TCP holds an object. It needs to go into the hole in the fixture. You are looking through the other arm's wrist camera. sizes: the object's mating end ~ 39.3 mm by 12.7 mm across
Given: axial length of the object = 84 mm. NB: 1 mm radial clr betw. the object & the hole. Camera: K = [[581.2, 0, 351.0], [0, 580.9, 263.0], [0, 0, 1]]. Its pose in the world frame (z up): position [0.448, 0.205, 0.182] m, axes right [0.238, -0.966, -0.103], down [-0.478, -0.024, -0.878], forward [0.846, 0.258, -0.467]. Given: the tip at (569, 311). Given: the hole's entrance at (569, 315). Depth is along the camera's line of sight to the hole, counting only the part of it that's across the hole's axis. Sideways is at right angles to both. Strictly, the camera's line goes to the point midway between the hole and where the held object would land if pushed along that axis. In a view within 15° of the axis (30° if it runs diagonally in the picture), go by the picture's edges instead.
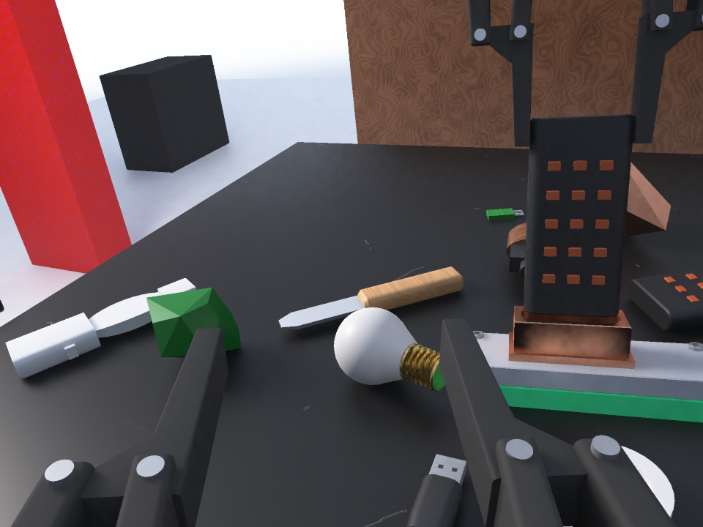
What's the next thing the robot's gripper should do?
It's lined up and straight, so guide it straight in.

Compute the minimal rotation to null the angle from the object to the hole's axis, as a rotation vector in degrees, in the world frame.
[0, 0, 0]

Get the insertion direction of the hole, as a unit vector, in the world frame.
[-0.21, 0.00, -0.98]

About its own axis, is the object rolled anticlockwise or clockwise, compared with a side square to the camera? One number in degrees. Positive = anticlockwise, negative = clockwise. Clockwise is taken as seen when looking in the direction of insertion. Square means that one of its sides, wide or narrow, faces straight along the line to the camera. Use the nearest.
6.1
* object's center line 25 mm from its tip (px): (572, 257)
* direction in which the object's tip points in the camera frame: [0.05, 0.96, 0.28]
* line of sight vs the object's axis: 69.5°
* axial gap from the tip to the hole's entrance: 2.0 mm
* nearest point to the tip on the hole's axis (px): (569, 311)
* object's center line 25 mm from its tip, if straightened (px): (572, 257)
